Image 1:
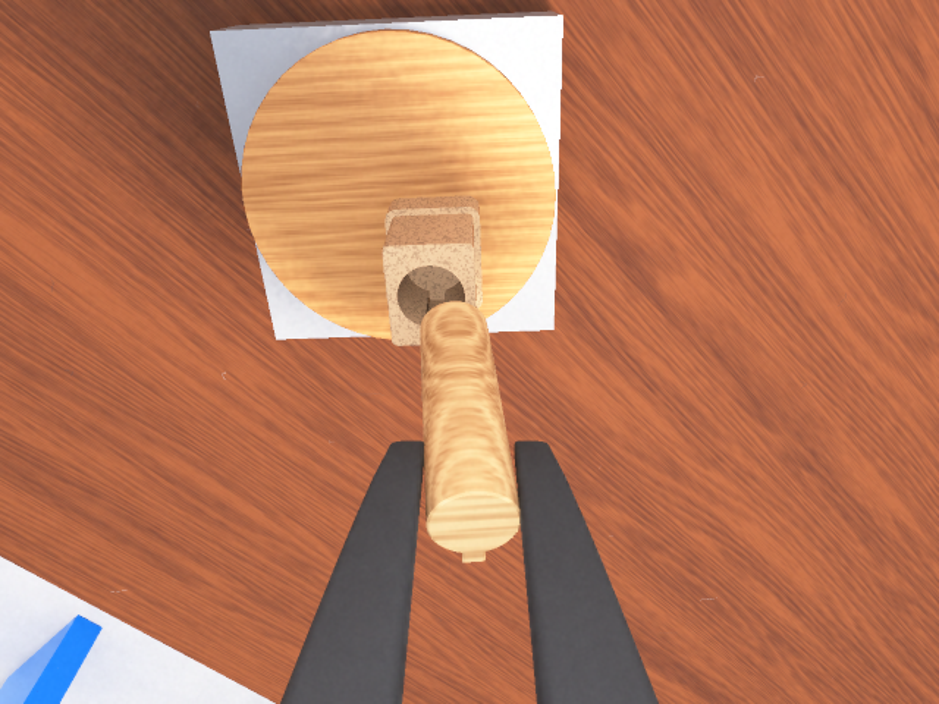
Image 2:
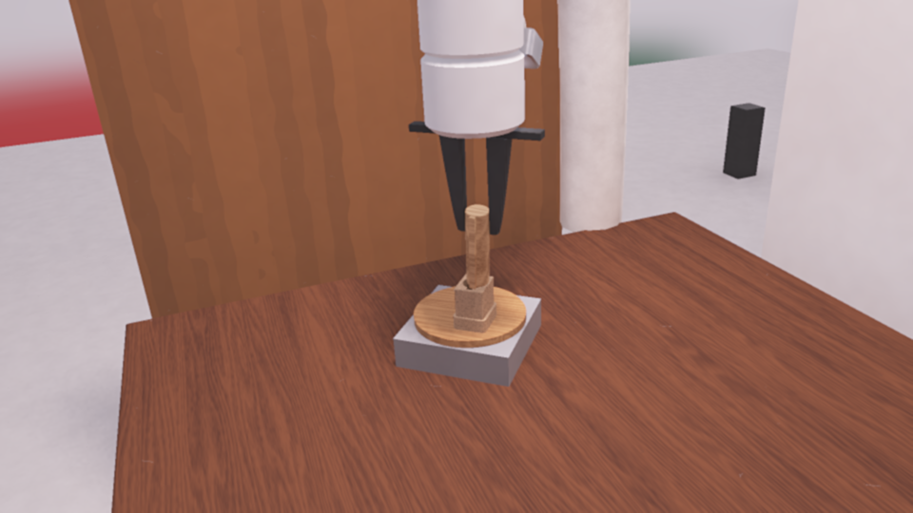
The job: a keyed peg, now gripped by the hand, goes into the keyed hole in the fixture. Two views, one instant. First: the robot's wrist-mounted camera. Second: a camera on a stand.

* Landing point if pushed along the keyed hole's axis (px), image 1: (454, 318)
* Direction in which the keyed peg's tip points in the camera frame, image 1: [-0.08, -0.60, 0.80]
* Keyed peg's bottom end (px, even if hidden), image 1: (453, 328)
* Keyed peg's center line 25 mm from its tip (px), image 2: (477, 255)
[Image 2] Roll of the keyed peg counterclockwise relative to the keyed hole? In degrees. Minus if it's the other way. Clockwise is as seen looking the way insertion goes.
-2
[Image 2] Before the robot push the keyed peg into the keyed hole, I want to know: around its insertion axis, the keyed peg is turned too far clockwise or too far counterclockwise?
Too far clockwise
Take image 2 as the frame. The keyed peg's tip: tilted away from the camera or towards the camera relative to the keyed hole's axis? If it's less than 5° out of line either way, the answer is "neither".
Away
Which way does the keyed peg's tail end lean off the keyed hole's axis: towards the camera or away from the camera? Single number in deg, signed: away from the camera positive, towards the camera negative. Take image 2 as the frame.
-8
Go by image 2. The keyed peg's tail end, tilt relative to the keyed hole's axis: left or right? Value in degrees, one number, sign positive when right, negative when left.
1
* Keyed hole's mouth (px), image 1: (431, 297)
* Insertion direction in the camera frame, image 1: [0.00, -0.50, 0.87]
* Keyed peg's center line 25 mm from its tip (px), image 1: (460, 387)
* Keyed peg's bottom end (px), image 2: (477, 280)
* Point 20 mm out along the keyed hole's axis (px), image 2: (473, 260)
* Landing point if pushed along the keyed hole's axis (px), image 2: (478, 287)
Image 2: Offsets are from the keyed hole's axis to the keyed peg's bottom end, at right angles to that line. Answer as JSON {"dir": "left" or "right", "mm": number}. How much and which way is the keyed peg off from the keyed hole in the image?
{"dir": "right", "mm": 3}
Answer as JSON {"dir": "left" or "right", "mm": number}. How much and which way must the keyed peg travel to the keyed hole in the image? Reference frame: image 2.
{"dir": "left", "mm": 3}
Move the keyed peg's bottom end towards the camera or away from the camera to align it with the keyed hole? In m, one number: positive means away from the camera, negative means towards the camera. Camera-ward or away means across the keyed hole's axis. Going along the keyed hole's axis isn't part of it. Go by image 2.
0.009
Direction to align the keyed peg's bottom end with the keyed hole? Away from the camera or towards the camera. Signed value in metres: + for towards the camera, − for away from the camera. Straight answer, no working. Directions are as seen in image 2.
-0.009
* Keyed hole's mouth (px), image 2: (474, 282)
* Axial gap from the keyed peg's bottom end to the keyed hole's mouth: 0.006 m
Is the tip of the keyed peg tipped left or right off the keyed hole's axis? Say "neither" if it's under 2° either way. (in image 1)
Left
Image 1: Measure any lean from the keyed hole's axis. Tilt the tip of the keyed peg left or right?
Right
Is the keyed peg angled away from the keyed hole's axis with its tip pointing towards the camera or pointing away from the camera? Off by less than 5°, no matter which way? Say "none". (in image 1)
Towards
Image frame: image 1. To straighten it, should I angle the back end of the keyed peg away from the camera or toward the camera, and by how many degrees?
Toward the camera, 7 degrees
